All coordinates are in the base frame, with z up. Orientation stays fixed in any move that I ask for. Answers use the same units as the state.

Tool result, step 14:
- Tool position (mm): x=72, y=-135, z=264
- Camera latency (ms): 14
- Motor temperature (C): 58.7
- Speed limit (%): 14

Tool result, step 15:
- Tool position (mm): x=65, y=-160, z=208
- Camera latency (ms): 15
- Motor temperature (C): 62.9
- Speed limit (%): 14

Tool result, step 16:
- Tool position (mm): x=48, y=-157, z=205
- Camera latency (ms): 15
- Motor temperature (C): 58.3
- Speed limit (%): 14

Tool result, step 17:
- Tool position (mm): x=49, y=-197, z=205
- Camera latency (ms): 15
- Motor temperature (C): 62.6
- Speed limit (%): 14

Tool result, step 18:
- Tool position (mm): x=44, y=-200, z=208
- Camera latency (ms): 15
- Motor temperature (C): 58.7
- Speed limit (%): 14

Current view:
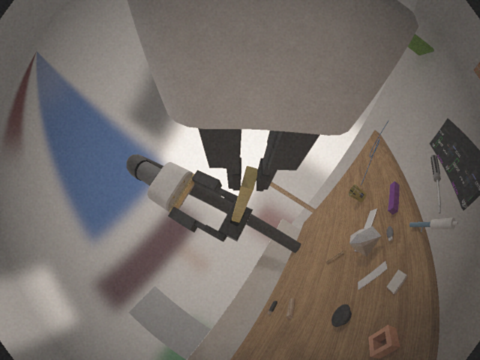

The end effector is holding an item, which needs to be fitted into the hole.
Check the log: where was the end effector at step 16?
x=48, y=-157, z=205
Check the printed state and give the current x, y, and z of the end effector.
x=44, y=-200, z=208
